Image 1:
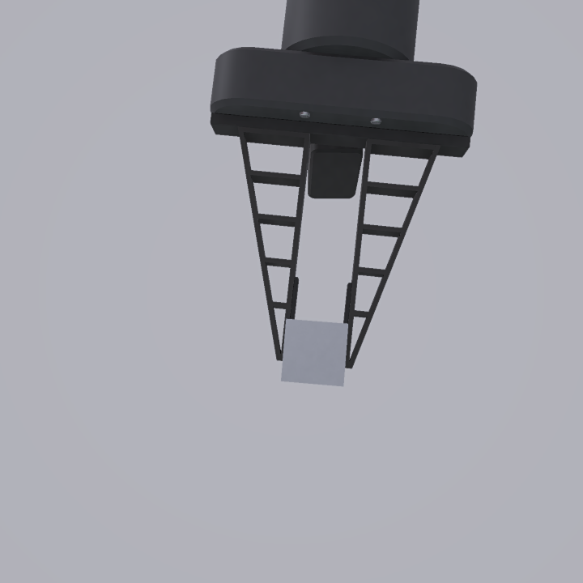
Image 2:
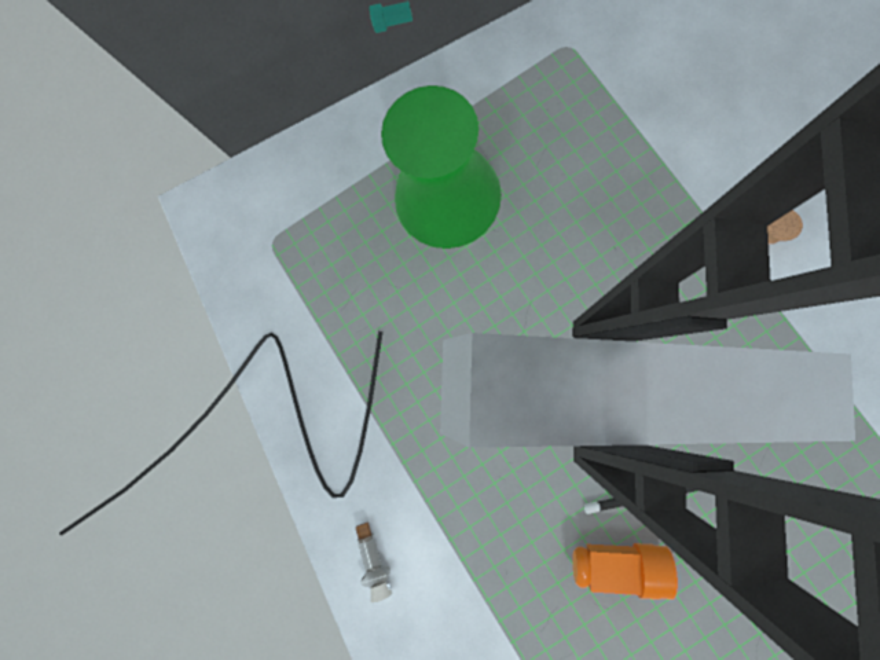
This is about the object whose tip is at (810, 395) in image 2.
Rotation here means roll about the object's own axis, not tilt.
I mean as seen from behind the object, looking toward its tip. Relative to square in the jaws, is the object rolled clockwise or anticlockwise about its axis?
clockwise
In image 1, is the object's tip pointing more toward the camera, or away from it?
toward
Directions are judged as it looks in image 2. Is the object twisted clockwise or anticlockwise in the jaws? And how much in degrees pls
clockwise, 2 deg
